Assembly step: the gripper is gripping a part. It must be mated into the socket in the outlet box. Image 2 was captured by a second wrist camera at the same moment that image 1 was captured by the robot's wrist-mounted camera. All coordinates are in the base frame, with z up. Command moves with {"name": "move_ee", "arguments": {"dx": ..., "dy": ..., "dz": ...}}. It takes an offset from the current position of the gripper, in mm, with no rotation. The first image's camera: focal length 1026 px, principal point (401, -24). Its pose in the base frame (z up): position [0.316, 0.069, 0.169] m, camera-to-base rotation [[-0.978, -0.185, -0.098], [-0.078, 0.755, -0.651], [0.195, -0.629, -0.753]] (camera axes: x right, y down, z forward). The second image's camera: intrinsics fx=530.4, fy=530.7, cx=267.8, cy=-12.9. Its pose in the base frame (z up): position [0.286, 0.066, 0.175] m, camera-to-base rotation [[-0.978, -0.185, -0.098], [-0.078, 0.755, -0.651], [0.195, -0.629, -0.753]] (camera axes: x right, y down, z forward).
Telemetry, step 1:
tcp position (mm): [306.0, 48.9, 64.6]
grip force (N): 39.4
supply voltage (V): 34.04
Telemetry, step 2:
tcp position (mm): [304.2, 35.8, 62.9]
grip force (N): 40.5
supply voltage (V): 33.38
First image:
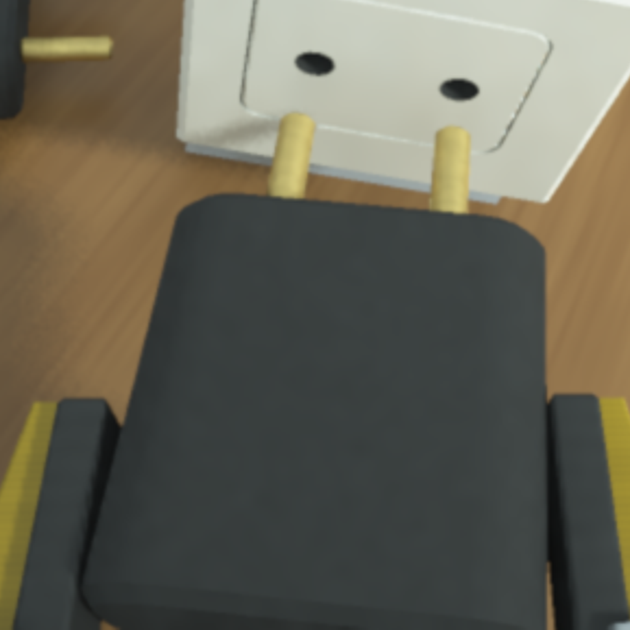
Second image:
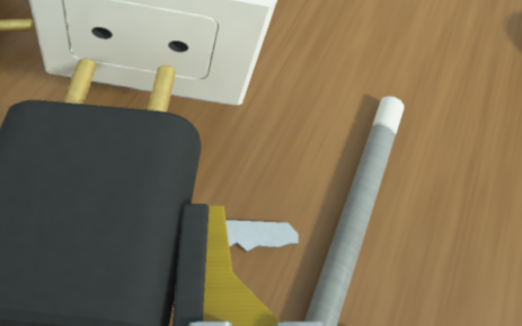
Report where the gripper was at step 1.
[306.0, 48.9, 64.6]
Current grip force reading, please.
40.5 N
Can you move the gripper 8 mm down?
{"name": "move_ee", "arguments": {"dx": 0.0, "dy": 0.0, "dz": -8.0}}
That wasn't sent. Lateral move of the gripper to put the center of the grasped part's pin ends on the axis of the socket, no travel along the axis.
{"name": "move_ee", "arguments": {"dx": -1.0, "dy": 0.0, "dz": -1.6}}
